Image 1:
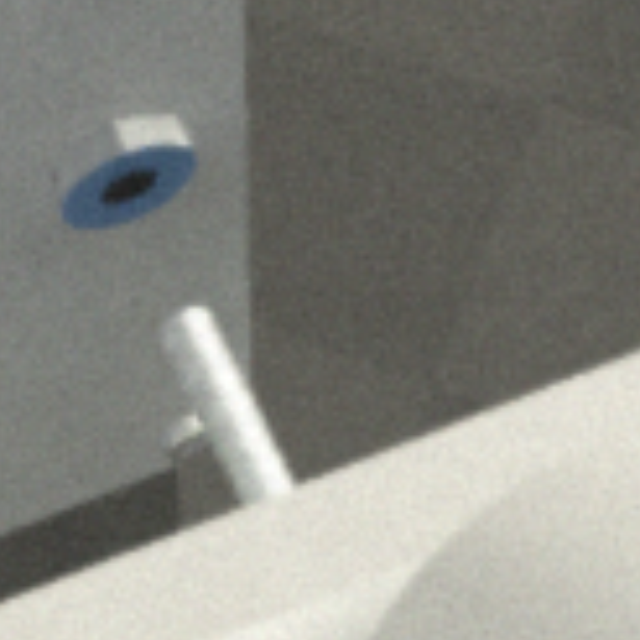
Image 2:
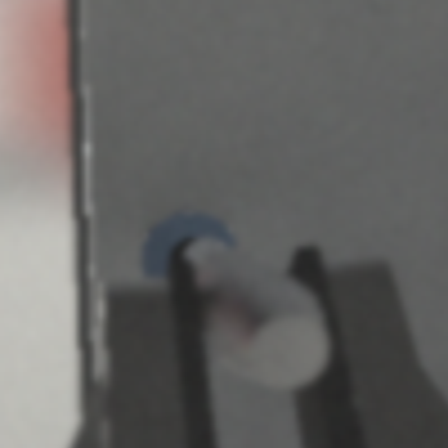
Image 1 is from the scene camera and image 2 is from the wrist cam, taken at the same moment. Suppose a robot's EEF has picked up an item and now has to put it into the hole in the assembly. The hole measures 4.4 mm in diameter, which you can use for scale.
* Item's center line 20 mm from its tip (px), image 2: (236, 293)
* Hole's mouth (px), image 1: (129, 186)
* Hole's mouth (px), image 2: (189, 257)

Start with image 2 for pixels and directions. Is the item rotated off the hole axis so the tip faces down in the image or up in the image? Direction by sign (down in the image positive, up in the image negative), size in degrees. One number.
-0.4
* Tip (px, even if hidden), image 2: (205, 256)
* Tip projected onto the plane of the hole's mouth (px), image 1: (123, 199)

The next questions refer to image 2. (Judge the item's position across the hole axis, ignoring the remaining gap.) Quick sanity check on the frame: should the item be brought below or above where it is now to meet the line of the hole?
Below

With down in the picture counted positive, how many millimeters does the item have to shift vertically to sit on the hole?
2 mm

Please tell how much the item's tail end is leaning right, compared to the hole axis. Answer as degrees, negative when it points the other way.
-0.4
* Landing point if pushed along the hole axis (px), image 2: (193, 243)

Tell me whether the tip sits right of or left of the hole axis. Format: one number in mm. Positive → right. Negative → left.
0

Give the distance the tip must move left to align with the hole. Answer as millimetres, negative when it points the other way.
0
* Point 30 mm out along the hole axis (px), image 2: (233, 309)
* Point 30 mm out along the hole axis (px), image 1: (302, 547)
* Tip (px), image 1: (181, 318)
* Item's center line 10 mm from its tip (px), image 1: (240, 438)
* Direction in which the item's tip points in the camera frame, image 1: [-0.43, -0.80, 0.42]
